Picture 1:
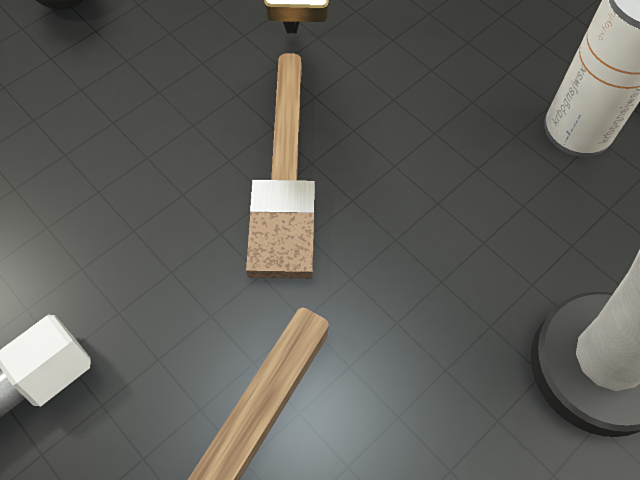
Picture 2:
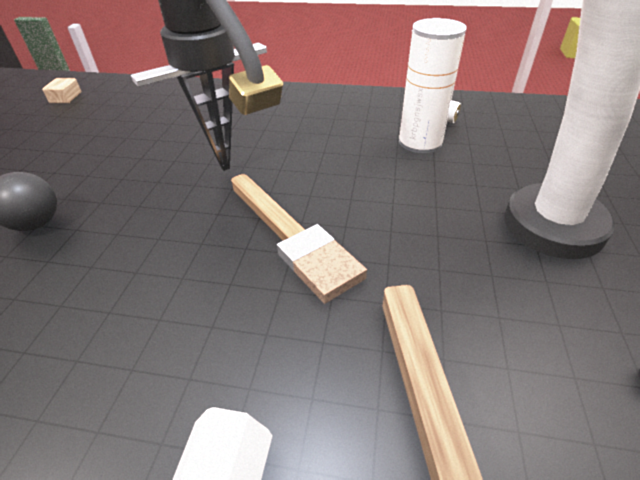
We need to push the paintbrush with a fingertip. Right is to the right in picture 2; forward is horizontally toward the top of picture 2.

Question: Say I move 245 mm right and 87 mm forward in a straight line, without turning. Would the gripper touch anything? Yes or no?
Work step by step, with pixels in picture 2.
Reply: Path of the gripper's tip: (225, 169) to (425, 127)
Height above the table: 6 mm to 6 mm
After 179 mm, the body of the gripper hits the can at (416, 32).
Answer: Yes
